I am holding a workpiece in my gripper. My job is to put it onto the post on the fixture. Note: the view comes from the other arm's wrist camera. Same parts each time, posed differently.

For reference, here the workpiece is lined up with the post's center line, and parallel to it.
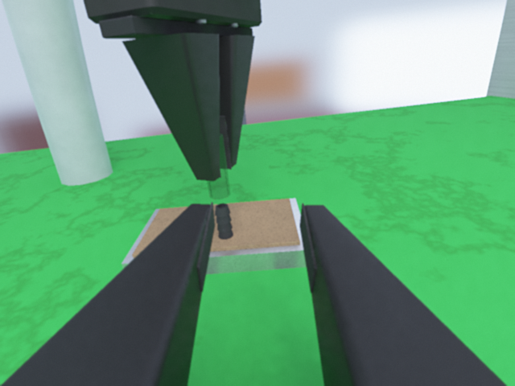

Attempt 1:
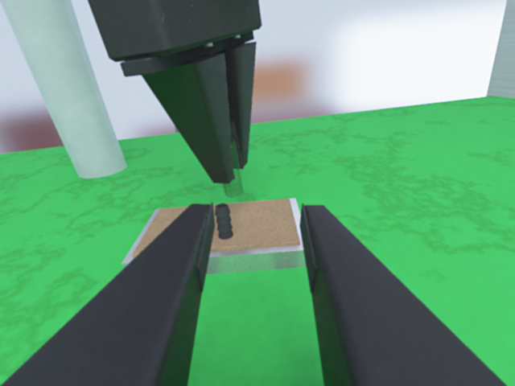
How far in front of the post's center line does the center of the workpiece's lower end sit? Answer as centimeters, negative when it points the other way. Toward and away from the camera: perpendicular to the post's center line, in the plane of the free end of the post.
-1.67
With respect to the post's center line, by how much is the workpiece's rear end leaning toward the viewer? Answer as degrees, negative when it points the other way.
7
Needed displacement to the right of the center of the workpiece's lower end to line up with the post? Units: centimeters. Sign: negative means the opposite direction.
-0.98
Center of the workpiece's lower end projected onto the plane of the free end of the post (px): [234, 193]
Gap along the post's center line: 0.10 cm

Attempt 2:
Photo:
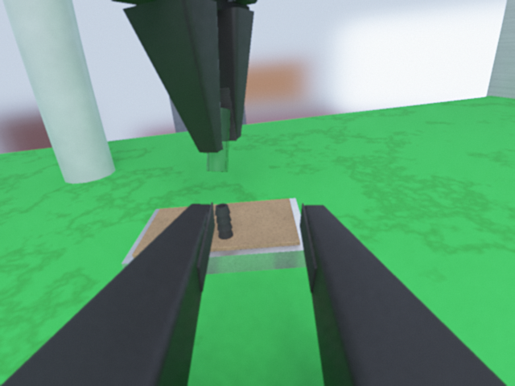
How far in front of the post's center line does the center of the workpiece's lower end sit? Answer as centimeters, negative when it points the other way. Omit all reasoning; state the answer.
-0.37
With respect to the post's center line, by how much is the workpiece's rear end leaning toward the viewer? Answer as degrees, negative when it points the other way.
-18
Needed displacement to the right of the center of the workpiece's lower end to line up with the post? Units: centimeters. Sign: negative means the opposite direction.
-0.04
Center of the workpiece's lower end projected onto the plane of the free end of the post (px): [221, 203]
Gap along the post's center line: 2.31 cm

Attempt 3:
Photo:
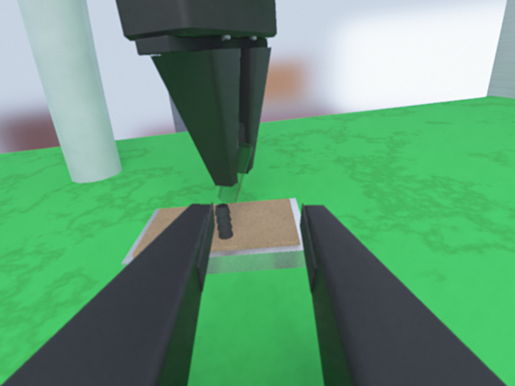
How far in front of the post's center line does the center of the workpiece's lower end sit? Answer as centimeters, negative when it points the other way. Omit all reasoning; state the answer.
-0.47
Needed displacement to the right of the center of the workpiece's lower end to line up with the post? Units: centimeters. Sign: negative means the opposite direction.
-0.44
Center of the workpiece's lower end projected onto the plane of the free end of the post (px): [227, 202]
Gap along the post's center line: 0.25 cm

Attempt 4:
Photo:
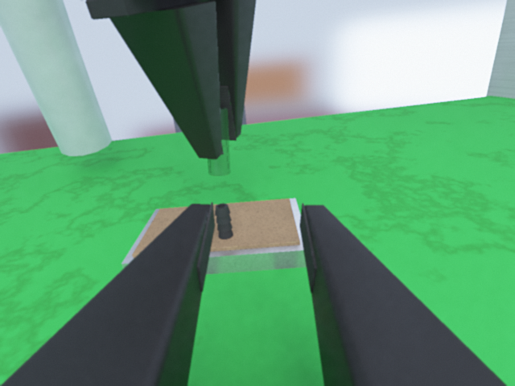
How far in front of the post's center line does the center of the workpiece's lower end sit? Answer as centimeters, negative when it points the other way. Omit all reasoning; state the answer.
0.12
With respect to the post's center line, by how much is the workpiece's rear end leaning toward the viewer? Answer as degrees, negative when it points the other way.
-4
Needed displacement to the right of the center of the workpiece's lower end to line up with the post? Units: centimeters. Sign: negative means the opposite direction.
-0.17
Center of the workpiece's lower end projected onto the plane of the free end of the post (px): [224, 206]
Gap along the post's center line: 2.35 cm

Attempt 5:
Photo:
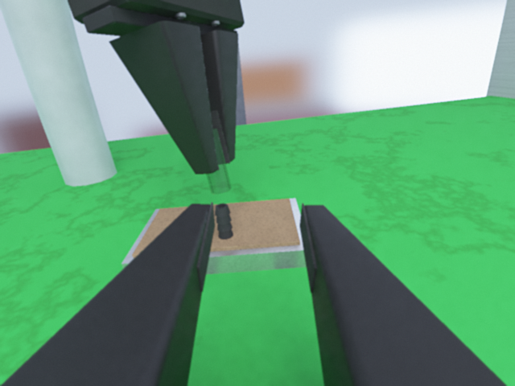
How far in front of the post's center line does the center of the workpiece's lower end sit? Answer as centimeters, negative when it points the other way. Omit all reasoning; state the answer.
-0.07
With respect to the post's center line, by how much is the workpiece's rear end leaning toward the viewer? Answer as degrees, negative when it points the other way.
-7
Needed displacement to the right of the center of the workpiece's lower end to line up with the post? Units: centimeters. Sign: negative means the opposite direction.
-0.14
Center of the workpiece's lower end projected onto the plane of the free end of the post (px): [223, 205]
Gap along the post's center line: 1.08 cm
